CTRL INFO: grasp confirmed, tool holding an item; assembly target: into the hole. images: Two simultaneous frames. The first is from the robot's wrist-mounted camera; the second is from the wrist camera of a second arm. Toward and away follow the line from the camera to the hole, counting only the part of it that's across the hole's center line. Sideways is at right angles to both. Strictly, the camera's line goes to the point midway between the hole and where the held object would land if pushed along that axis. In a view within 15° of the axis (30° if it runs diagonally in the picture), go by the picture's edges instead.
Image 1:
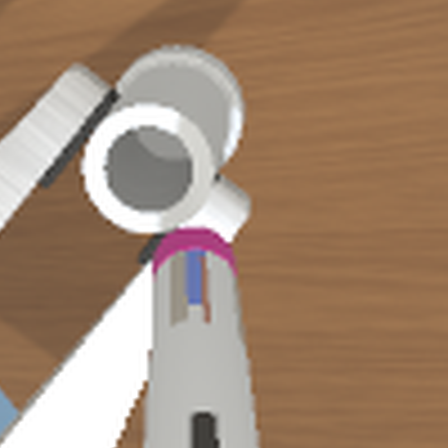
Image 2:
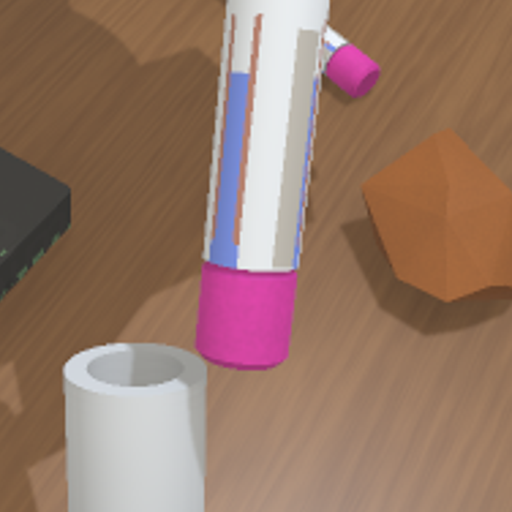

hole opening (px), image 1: [148, 169]
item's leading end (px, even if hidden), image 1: [194, 262]
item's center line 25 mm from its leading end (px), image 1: [196, 330]
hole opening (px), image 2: [135, 367]
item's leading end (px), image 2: [240, 358]
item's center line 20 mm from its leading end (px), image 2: [258, 181]
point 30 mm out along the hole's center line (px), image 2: [132, 112]
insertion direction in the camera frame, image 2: [0.01, 0.96, 0.28]
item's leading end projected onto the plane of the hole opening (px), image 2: [239, 383]
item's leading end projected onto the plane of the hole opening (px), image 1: [196, 255]
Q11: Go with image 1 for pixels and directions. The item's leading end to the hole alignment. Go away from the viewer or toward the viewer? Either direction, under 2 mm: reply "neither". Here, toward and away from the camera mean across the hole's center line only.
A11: toward
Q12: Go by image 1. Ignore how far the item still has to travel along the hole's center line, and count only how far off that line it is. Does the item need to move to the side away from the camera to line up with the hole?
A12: No
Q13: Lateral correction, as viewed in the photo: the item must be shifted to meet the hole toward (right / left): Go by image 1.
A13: Left
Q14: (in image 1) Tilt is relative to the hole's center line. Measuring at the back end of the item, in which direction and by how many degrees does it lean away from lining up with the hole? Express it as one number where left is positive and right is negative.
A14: -6°
